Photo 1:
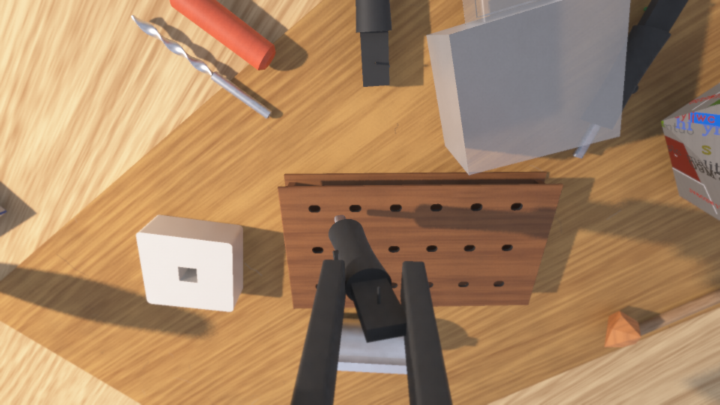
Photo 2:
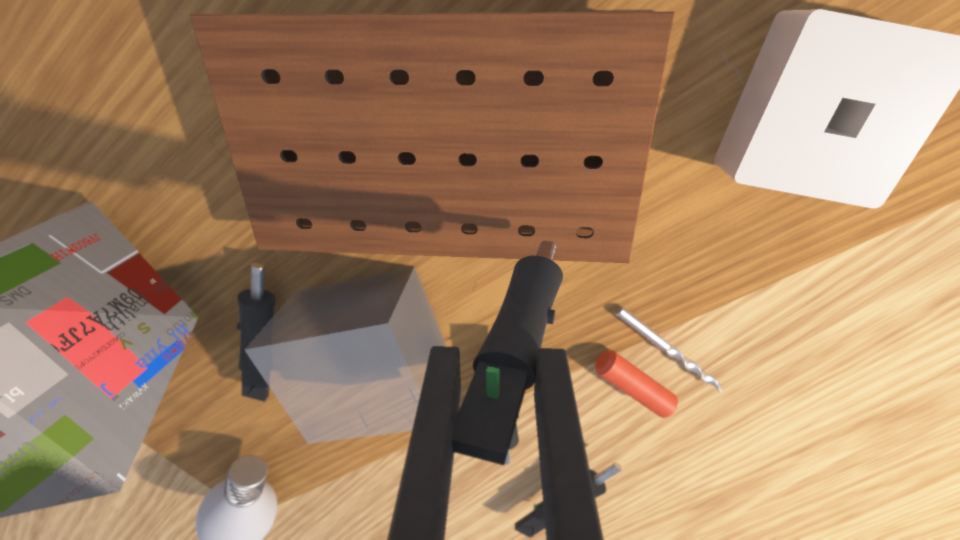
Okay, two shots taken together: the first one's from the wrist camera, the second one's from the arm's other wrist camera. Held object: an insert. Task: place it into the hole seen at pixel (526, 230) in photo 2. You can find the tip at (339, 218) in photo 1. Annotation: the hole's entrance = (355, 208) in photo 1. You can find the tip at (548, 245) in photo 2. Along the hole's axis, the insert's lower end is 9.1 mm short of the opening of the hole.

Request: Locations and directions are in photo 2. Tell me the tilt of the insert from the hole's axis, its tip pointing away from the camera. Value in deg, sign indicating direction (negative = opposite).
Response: -5
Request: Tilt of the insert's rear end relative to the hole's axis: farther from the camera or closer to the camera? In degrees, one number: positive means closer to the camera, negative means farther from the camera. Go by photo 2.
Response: -5
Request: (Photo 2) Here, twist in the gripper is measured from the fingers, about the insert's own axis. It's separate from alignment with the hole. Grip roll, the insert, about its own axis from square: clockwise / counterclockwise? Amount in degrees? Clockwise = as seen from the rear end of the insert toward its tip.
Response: counterclockwise, 1°
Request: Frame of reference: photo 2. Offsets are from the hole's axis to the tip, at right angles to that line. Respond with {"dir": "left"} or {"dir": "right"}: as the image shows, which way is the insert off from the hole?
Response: {"dir": "right"}
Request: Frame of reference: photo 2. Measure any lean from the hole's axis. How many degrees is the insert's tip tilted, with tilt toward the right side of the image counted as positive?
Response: 12°
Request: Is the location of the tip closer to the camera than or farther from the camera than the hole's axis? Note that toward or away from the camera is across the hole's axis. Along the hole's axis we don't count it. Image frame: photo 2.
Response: farther
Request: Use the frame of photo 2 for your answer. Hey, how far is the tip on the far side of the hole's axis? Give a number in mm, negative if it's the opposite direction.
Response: 0.7
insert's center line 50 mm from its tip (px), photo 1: (369, 287)
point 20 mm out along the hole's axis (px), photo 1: (355, 232)
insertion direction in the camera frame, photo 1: [-0.02, -0.46, 0.89]
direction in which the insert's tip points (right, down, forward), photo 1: [-0.23, -0.35, 0.91]
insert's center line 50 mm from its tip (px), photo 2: (502, 374)
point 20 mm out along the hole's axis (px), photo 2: (525, 261)
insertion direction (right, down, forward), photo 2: [0.09, -0.50, 0.86]
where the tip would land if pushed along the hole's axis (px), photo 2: (547, 232)
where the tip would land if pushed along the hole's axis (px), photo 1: (340, 208)
